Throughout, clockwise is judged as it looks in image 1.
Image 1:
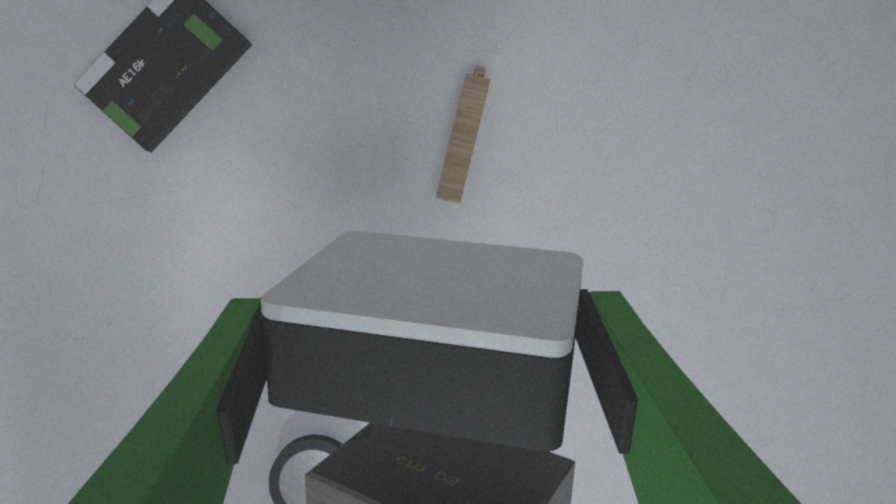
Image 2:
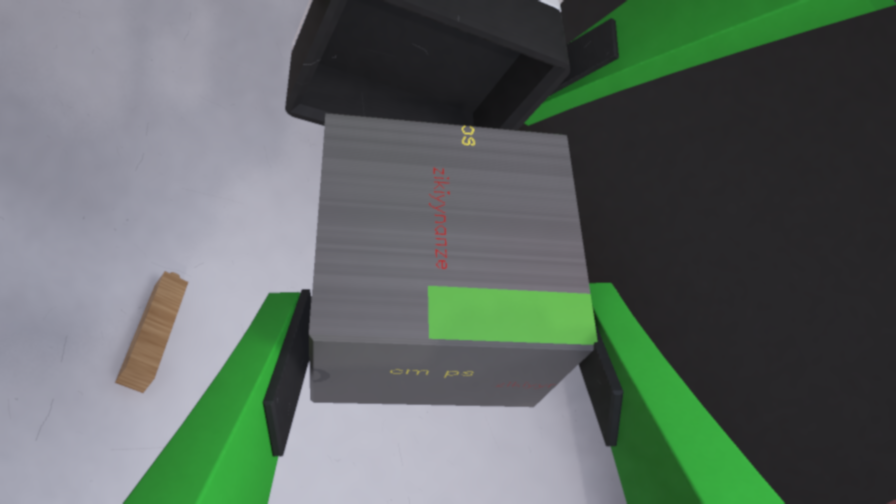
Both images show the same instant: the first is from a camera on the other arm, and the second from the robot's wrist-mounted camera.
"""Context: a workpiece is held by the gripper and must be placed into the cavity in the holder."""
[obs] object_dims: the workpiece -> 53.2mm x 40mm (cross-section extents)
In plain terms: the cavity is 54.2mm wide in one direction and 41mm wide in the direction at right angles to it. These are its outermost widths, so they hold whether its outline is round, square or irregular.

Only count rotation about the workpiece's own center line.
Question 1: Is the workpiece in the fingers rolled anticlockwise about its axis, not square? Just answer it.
Yes
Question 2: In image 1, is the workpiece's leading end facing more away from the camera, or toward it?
Toward
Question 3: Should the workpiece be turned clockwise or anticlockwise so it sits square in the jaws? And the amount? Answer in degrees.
Clockwise, 10°
